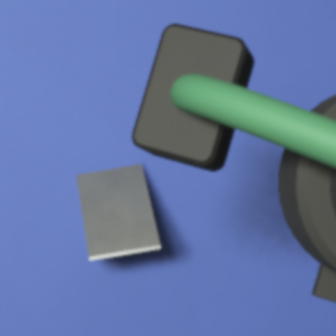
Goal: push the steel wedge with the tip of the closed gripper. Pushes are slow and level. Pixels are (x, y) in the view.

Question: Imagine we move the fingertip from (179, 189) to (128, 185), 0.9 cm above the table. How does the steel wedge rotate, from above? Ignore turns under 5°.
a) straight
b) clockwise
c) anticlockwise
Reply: c
